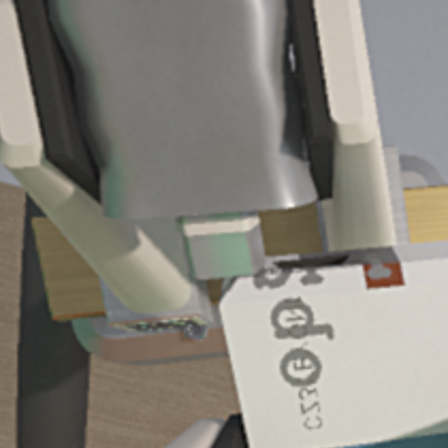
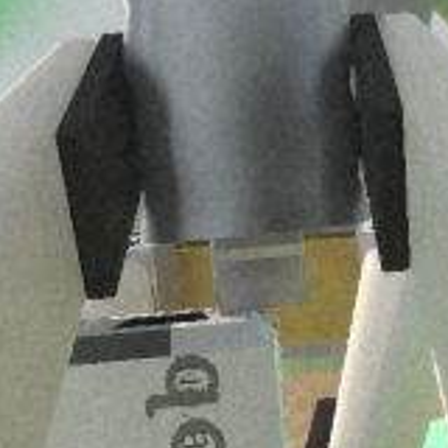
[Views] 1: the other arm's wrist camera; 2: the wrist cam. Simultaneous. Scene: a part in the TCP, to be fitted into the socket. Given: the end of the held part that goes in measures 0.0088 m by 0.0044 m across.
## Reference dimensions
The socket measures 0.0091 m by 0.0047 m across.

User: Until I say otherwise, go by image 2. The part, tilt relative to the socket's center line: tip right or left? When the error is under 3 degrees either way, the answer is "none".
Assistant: none

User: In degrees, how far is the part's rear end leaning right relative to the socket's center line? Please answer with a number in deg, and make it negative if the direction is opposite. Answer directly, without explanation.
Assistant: 0

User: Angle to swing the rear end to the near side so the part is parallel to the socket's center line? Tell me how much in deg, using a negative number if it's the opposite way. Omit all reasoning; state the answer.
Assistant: +1

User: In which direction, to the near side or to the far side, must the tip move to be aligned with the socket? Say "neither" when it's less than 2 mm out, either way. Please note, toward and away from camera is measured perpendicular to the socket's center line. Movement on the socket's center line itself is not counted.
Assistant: neither

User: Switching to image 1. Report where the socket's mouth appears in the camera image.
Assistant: (311, 262)

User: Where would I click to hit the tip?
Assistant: (226, 272)

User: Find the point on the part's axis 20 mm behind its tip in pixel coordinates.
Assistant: (185, 70)

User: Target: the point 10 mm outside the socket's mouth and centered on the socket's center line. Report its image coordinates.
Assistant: (297, 170)

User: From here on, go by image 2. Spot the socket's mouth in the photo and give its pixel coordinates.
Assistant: (162, 319)

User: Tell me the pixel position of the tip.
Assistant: (264, 305)

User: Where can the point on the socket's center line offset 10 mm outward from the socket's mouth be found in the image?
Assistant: (152, 214)

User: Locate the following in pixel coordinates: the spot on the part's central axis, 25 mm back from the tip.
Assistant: (238, 46)

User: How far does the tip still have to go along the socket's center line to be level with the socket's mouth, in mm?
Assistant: 0.2 mm

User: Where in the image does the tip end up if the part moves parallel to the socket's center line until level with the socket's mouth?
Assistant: (264, 307)

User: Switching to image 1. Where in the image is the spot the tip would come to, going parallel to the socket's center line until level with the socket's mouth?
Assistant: (226, 274)
